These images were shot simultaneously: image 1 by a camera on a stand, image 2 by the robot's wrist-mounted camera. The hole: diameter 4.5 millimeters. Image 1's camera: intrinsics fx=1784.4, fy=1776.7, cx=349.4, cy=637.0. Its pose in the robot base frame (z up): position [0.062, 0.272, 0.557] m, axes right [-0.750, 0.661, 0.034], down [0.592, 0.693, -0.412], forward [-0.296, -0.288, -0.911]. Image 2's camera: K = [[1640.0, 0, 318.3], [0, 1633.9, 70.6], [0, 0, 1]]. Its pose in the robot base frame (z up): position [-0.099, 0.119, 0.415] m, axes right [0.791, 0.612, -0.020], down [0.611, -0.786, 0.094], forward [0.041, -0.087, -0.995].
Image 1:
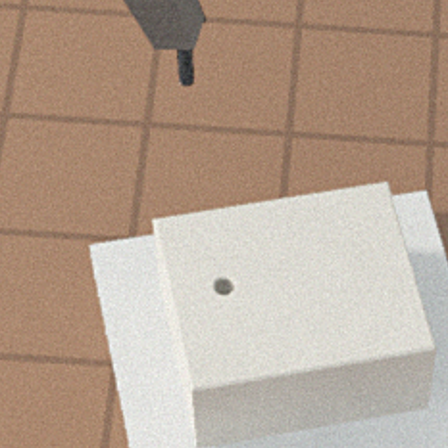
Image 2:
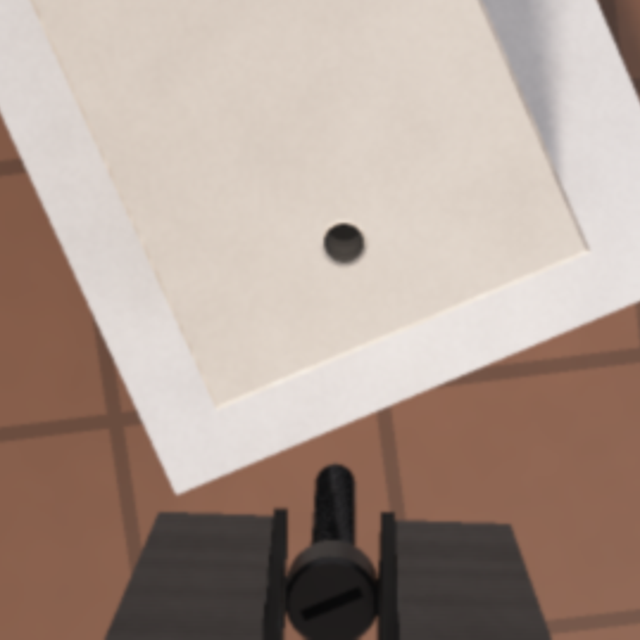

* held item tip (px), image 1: [186, 80]
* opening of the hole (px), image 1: [224, 285]
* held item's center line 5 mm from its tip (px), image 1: [185, 61]
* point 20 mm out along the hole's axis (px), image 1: [221, 228]
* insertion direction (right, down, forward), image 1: [-0.03, 0.41, 0.91]
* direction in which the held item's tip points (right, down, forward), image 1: [-0.03, 0.41, 0.91]
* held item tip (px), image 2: [335, 482]
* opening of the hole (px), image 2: [343, 243]
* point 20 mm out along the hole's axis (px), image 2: [342, 283]
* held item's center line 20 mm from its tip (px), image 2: [331, 595]
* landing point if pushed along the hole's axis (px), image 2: [341, 289]
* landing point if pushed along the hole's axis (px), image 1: [200, 280]
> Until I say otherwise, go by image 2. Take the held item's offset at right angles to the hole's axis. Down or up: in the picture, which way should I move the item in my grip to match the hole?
up
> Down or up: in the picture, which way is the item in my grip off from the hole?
down
